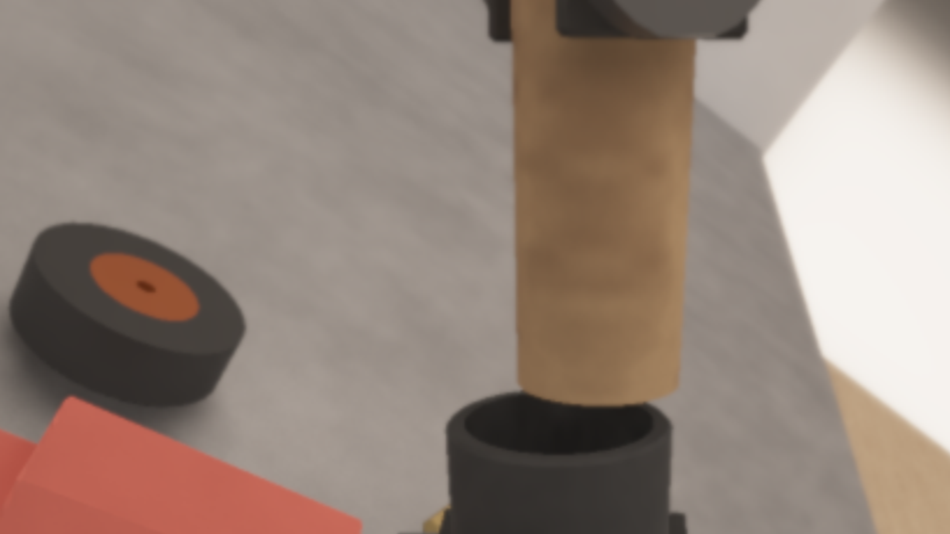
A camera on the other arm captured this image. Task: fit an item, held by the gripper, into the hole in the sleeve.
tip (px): (598, 380)
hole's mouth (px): (559, 420)
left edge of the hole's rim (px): (464, 420)
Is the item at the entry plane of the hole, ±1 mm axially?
no
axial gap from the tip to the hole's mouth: 3.6 mm
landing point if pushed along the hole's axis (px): (597, 417)
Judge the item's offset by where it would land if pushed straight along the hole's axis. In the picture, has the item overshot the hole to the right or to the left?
It has overshot to the right.
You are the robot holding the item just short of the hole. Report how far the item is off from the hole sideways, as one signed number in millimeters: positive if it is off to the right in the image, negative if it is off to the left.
+3.5 mm
